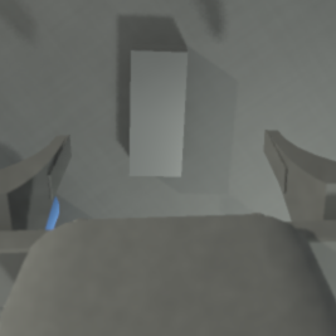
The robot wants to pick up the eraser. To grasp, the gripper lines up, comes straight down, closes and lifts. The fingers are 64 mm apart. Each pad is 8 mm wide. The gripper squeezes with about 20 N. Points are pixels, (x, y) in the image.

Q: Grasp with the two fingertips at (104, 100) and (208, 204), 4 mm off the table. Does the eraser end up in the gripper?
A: No
